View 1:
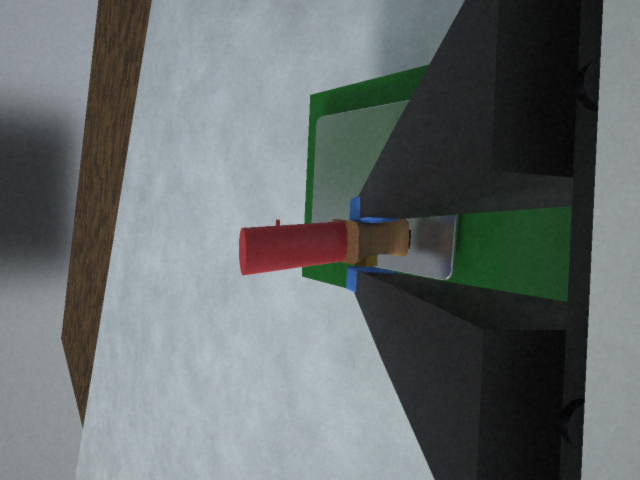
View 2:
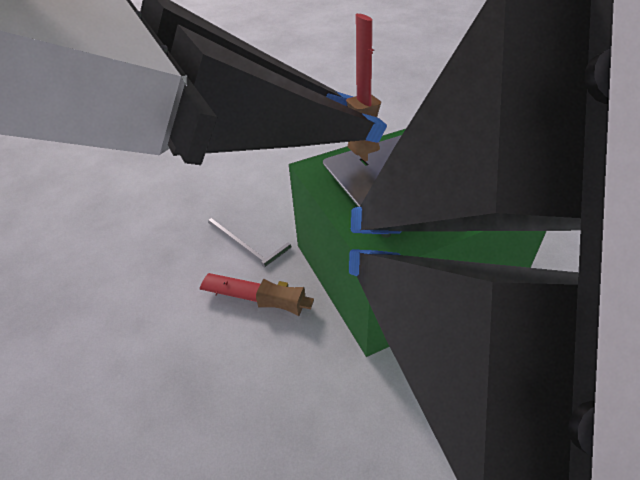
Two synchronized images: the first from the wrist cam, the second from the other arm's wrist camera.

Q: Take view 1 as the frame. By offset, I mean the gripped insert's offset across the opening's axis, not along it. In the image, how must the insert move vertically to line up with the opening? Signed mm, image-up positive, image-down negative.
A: -1.8 mm

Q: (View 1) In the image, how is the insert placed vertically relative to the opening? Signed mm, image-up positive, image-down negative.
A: +1.8 mm

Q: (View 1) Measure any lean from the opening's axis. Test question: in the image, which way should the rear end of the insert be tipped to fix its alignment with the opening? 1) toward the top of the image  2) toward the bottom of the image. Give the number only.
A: 1

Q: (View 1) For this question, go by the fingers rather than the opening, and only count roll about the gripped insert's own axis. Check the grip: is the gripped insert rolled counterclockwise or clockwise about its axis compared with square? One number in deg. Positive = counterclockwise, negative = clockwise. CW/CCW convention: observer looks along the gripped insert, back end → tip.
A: -5

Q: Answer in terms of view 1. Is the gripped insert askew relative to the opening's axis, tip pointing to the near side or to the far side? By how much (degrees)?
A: near side, 1°

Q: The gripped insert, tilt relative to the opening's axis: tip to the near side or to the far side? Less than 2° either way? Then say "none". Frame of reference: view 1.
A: none

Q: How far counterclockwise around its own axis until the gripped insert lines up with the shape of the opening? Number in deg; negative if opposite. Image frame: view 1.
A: 1

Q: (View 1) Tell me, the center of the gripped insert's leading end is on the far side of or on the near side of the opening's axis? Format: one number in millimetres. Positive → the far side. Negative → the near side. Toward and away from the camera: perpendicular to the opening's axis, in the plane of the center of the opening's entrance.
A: -1.7

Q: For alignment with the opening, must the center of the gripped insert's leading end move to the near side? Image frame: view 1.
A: no
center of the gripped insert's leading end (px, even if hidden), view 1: [405, 234]
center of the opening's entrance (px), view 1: [408, 239]
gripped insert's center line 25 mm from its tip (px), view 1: [360, 239]
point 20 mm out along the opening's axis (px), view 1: [374, 240]
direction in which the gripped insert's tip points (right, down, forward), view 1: [0.77, -0.08, 0.63]
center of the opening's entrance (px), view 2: [363, 161]
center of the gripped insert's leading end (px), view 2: [363, 158]
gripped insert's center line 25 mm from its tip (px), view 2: [363, 116]
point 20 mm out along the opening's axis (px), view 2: [364, 130]
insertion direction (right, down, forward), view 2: [0.04, 0.71, 0.70]
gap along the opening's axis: 4.1 mm
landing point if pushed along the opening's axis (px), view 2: [363, 164]
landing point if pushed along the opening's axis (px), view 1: [411, 234]

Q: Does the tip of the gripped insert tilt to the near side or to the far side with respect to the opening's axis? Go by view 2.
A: near side

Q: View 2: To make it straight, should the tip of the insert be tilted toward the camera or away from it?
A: The tip should be tilted 3° away from the camera.
